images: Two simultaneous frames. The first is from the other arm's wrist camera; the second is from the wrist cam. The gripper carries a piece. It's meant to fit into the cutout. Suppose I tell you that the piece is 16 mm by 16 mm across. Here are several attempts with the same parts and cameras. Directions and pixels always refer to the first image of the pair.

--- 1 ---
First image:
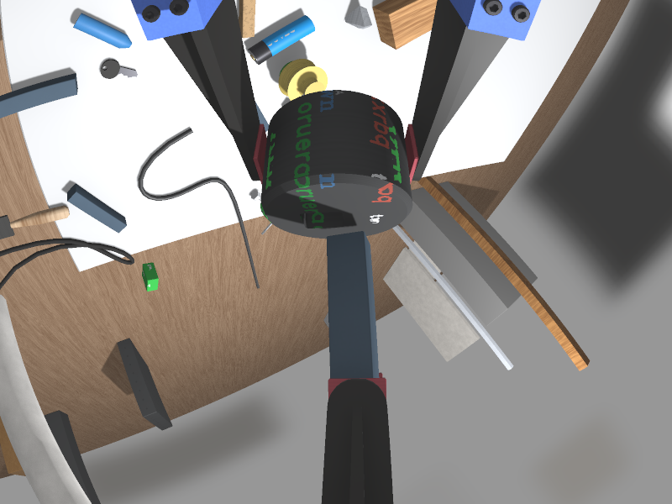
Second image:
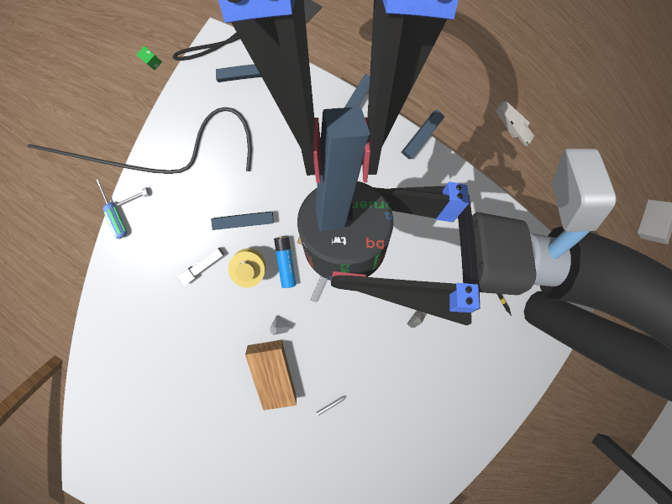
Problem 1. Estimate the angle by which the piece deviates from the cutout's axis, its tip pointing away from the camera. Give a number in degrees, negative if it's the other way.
6
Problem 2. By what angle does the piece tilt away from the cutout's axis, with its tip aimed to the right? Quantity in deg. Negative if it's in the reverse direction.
-1
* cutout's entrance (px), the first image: (322, 220)

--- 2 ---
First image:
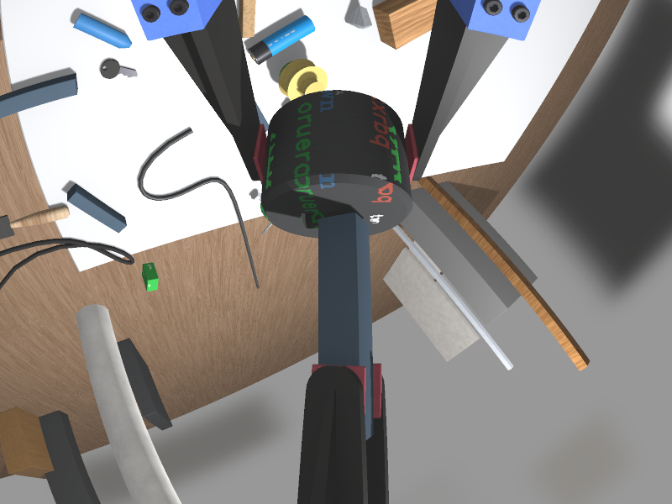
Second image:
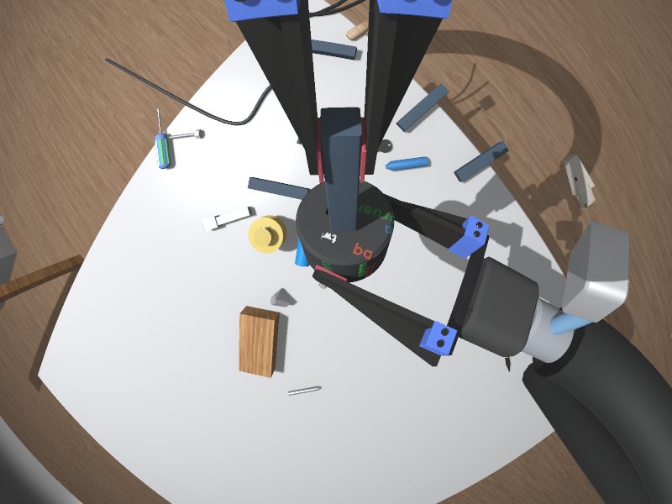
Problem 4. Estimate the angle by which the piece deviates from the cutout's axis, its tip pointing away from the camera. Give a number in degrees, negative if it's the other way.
0
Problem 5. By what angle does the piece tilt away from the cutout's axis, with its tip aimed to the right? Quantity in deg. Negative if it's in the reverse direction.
0
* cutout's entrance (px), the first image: (322, 220)
